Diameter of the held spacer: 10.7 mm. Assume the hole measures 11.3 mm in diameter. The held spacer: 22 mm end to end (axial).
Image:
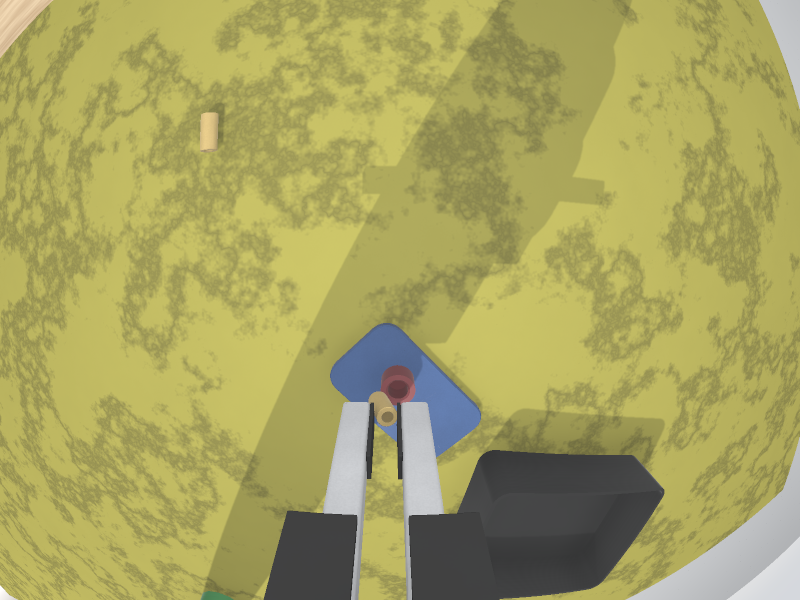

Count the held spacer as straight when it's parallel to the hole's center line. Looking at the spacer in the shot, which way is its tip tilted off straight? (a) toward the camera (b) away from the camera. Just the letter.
b
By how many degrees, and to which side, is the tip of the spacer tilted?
14° to the left
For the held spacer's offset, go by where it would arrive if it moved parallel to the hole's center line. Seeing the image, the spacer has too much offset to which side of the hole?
The left
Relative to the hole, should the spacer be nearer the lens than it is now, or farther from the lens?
Nearer
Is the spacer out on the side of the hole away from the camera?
Yes
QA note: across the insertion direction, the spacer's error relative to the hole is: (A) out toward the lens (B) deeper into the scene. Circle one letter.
B
